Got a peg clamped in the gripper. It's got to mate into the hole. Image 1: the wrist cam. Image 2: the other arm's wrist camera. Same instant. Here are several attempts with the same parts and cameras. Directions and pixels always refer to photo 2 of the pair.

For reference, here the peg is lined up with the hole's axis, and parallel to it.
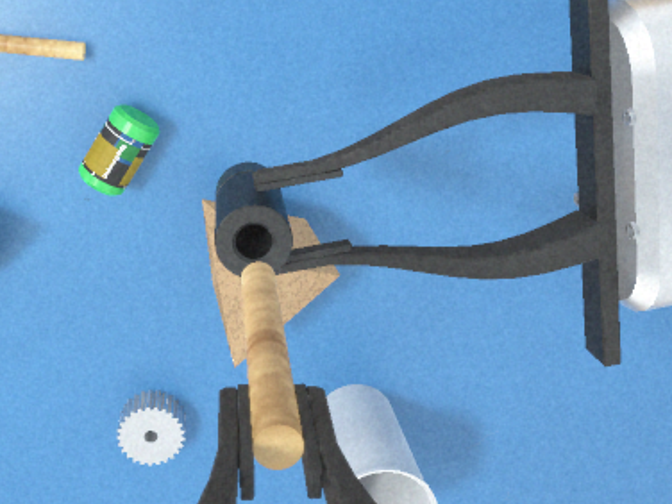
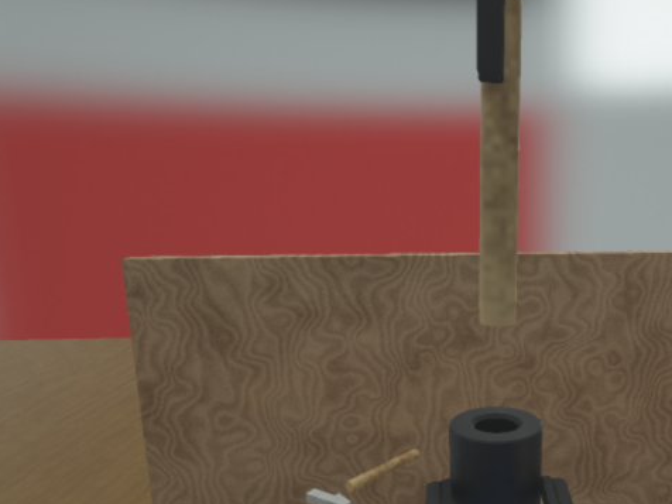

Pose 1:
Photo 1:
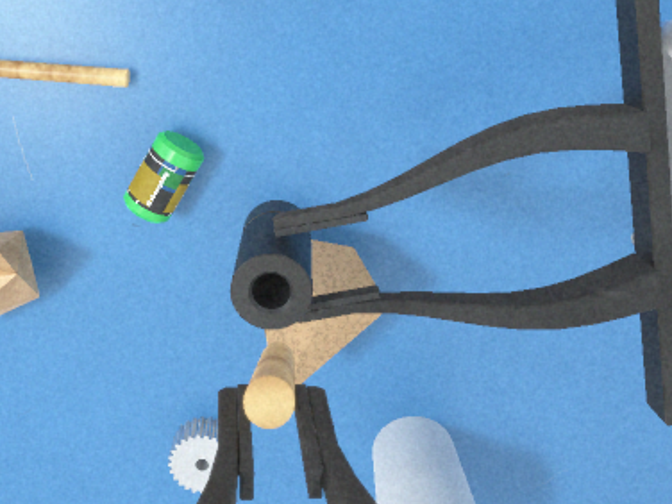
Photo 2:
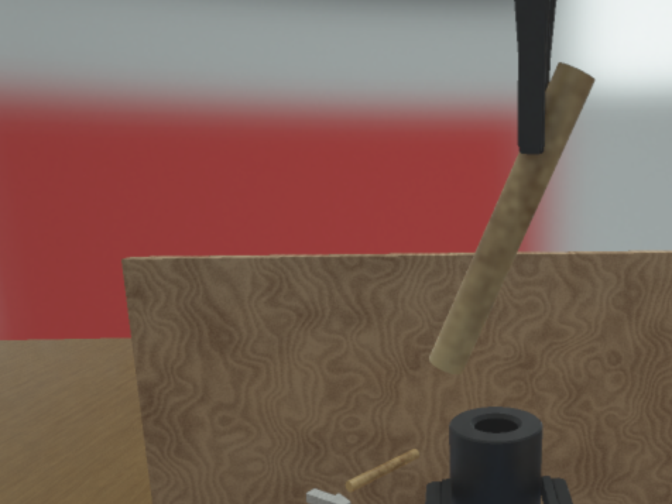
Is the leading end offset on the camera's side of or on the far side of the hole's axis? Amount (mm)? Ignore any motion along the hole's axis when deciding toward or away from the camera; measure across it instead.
Camera's side, 0.6 mm
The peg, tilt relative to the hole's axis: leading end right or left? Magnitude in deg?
Left, 23°
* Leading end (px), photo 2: (446, 364)

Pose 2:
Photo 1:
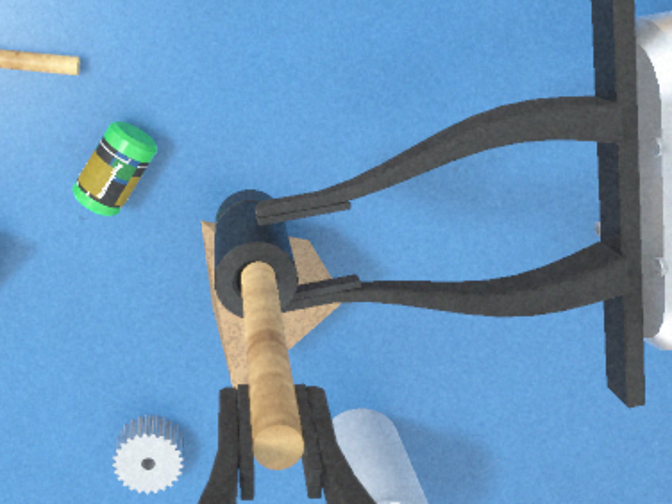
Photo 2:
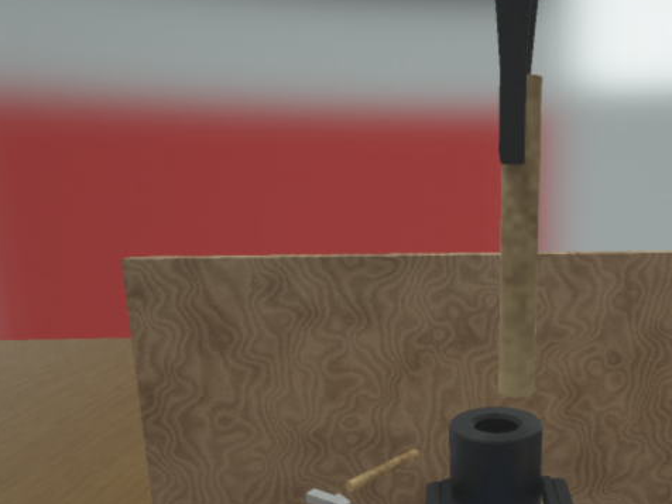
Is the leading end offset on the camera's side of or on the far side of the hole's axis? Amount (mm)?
Camera's side, 0.4 mm
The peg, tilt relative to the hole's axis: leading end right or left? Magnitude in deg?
0°
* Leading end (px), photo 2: (516, 391)

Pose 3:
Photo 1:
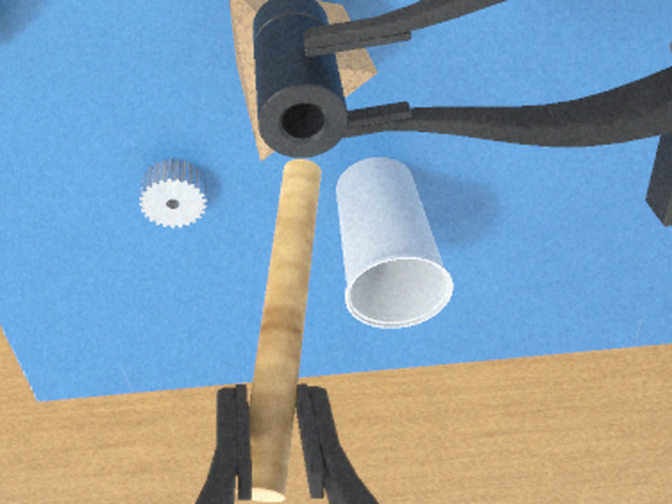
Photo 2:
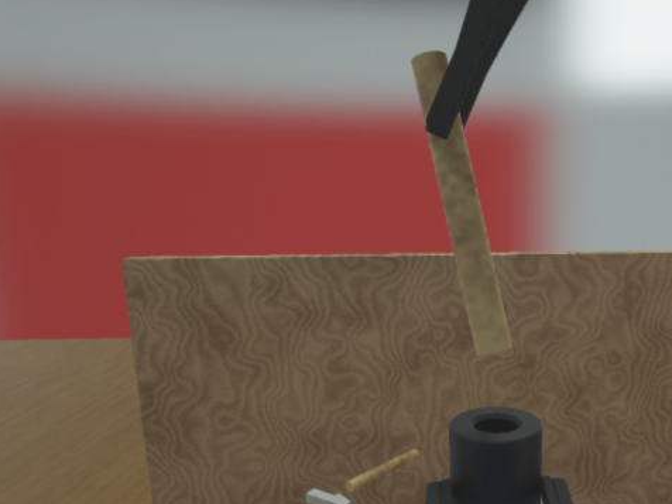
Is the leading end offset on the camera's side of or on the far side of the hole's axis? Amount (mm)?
Far side, 1.6 mm
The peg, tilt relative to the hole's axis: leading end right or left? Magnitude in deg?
Right, 13°
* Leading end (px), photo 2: (494, 351)

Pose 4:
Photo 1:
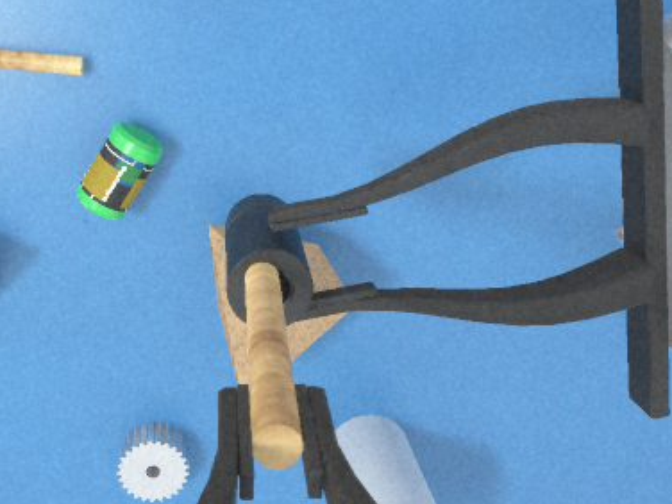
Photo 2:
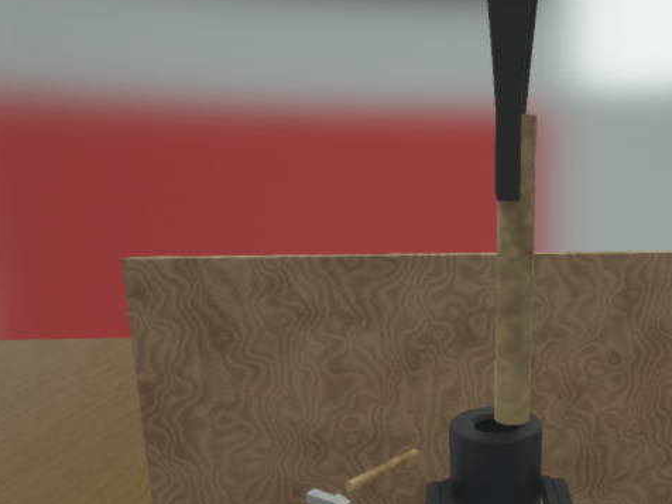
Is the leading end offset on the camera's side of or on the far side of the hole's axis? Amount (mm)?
Far side, 1.8 mm
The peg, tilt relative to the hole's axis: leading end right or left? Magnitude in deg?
0°
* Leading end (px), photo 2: (511, 418)

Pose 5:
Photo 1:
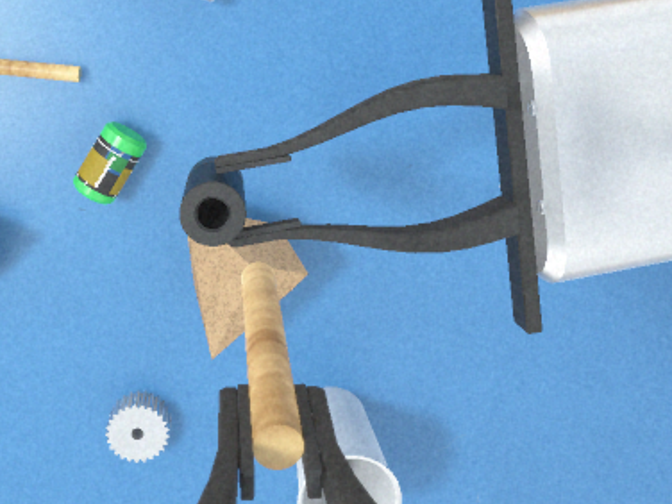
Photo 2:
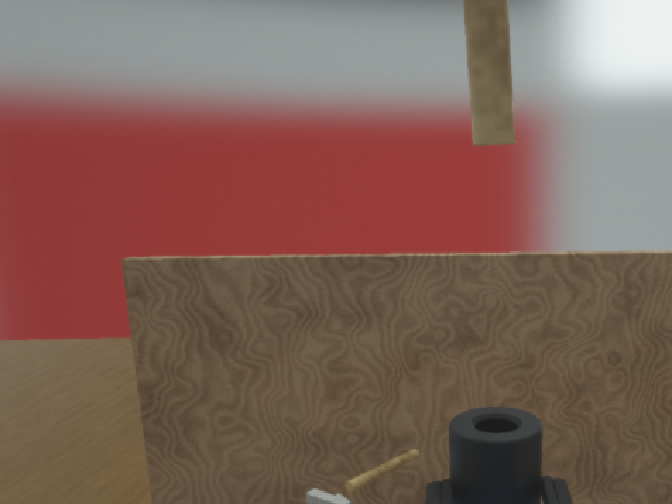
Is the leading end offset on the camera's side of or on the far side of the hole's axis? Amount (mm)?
Camera's side, 12.4 mm
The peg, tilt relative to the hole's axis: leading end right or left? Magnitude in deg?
Right, 4°
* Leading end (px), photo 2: (494, 144)
